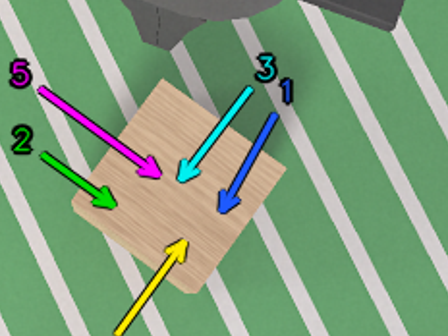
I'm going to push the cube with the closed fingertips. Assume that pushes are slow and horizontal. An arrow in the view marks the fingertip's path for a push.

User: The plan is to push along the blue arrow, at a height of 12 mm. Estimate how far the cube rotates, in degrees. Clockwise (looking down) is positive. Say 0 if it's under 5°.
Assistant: 34
